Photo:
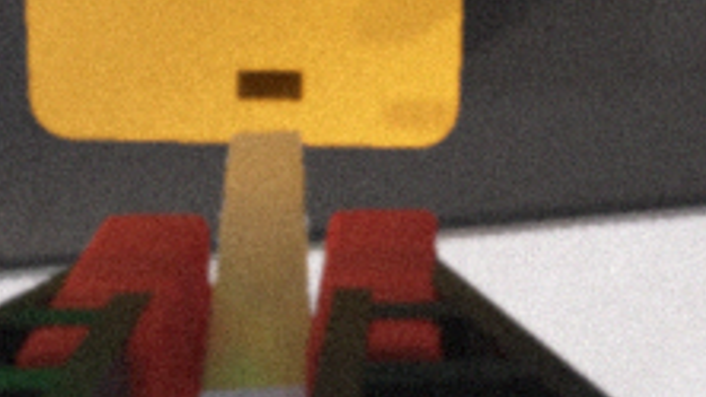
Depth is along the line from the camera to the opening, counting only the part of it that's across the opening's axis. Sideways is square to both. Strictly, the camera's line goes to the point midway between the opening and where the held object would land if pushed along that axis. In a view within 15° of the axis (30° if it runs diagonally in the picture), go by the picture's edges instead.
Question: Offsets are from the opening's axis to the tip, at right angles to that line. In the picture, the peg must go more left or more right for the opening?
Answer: More left
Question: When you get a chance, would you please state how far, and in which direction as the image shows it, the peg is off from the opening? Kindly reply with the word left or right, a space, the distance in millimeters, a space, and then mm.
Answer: right 2.2 mm
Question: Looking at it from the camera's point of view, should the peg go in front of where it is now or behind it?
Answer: front
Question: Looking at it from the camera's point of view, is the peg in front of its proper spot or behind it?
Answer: behind
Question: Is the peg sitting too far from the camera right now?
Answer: Yes
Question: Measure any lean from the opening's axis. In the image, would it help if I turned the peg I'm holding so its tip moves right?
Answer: Yes
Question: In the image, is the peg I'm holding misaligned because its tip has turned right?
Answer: No
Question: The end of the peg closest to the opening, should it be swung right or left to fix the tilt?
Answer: It should be swung right.
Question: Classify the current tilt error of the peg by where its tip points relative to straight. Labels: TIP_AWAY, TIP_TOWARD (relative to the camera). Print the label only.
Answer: TIP_AWAY
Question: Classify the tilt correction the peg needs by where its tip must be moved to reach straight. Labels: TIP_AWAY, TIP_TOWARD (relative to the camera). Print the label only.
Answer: TIP_TOWARD
